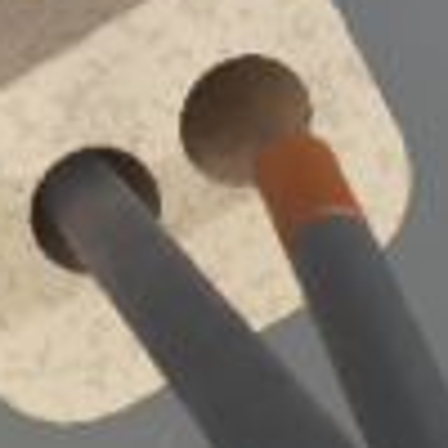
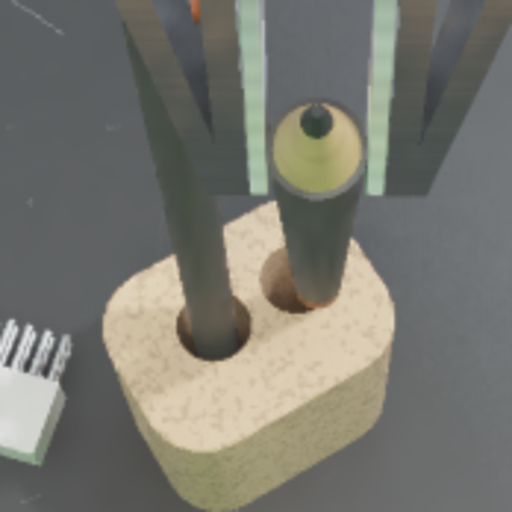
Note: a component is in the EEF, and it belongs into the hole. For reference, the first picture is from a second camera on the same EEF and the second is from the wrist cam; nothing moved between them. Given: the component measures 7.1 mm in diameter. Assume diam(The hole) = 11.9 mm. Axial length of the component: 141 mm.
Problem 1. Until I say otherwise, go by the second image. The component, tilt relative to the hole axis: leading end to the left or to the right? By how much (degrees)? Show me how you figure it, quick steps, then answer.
Leading end at (317,286)
50 mm back along its center line: (317,255)
If it were straight, that would be at (318,135)
The difference has a component of 2.5 px to the left
At about 8.18 px/mm, that's 2.5 / 8.18 = 0.3 mm
Its rear end leans asin(0.3 / 50) = 0° that way
Answer: 0°

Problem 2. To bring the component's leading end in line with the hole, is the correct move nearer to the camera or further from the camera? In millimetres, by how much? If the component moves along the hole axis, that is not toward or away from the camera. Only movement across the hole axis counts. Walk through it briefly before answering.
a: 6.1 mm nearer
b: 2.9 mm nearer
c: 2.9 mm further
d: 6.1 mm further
The second image: leading end at (317,286), hole at (297,278)
The first image: leading end at (292,163), hole at (245,121)
Let g be the gap along the axis, d the offset away from the second image's camera, and s the offset to the right in the second image
s ≈ 3.2 mm
In the second image it looks -1.3 mm out along the axis: 0.37 g + 0.93 d - 0.02 s = -1.3
In the first image it looks 5.4 mm out along the axis: 0.32 g - 0.59 d + 0.74 s = 5.4
Solving: g = 4.1 mm, d = -2.9 mm
Answer: c

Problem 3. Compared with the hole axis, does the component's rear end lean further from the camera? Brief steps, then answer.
If it were straight, the component would be seen about 22° from end-on
It's seen about 4° from end-on
Its rear end leans 22 - 4 = 18° nearer to the camera, so its leading end points further from the camera
Answer: No

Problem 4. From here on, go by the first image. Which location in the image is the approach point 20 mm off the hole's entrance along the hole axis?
(307,171)

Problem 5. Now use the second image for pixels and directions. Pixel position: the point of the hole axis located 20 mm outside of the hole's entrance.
(295,226)

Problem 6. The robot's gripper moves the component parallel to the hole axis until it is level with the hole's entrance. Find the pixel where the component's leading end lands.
(317,296)

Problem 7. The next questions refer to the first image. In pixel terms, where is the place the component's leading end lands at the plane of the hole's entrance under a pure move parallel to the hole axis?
(280,153)

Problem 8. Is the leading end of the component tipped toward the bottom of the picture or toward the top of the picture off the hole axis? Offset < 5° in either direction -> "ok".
Up
